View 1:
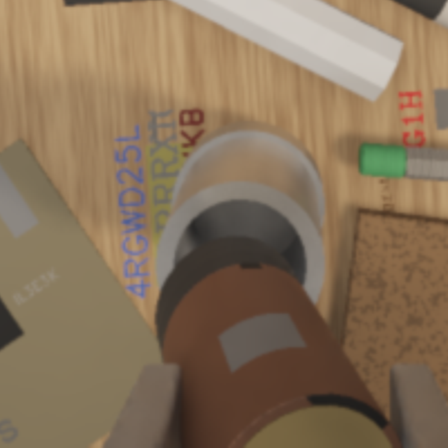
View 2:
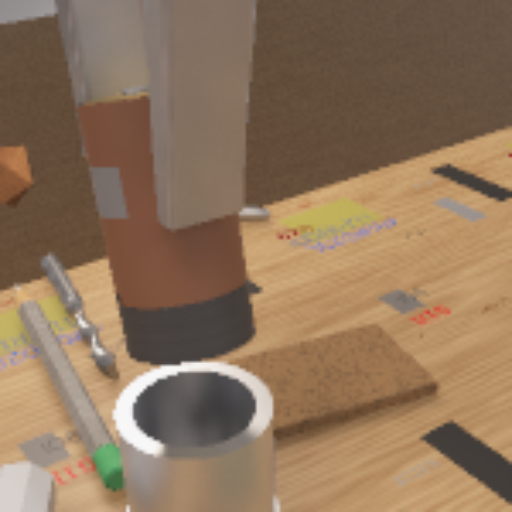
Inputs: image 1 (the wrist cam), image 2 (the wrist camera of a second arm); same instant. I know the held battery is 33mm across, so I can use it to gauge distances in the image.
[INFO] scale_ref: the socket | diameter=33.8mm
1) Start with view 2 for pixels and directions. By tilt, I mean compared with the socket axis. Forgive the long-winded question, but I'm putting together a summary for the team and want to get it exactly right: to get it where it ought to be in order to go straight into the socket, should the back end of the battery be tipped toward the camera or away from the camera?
Toward
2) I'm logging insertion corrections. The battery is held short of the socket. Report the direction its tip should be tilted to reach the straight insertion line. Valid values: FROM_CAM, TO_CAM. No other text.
FROM_CAM
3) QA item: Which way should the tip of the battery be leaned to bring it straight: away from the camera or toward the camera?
The tip should be leaned 15° away from the camera.
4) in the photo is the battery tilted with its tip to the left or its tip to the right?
right
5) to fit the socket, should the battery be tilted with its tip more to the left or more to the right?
left
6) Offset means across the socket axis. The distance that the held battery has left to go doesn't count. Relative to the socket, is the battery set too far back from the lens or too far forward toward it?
Too far forward toward the lens, 1.3 mm.
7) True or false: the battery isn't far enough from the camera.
True
